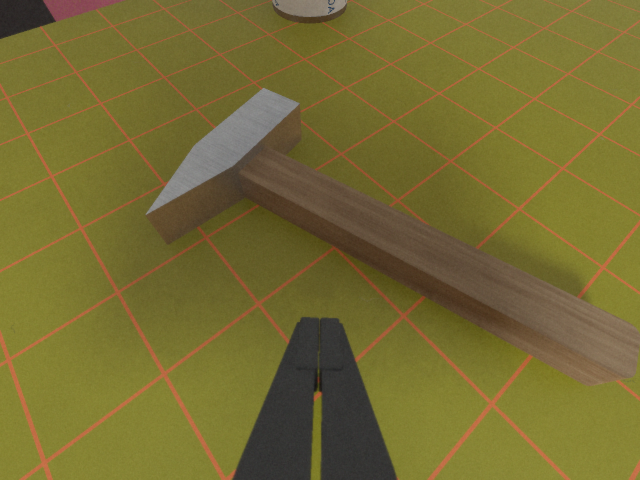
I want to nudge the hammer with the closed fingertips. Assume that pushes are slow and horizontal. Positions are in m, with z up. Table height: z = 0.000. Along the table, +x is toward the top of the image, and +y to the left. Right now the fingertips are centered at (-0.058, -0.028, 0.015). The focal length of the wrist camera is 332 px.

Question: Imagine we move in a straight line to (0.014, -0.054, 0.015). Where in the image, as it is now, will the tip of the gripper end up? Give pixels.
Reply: (370, 186)

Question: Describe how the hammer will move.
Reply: It slides, and turns counterclockwise by about 25° (seen from above).
